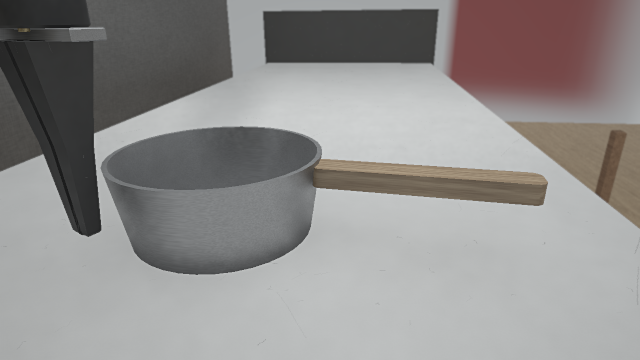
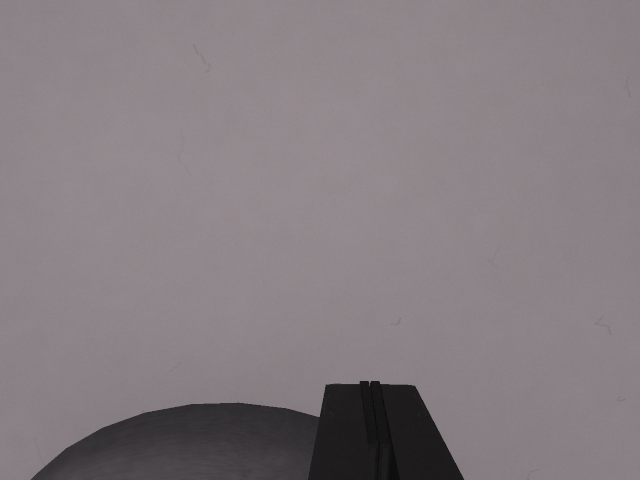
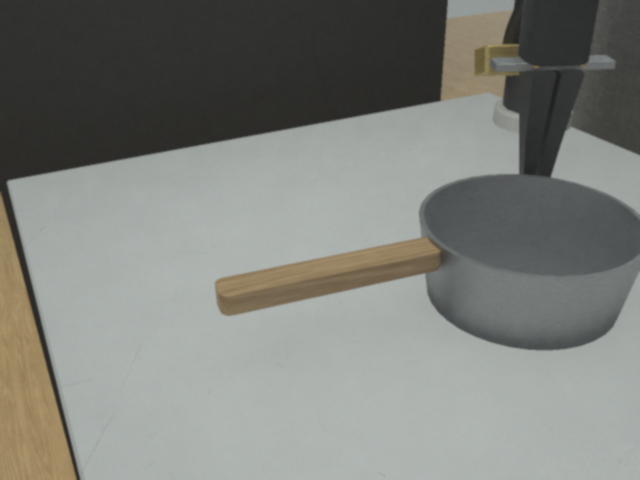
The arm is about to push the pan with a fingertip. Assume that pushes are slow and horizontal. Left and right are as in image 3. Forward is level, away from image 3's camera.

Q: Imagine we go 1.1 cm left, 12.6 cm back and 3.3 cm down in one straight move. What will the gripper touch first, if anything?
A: The pan
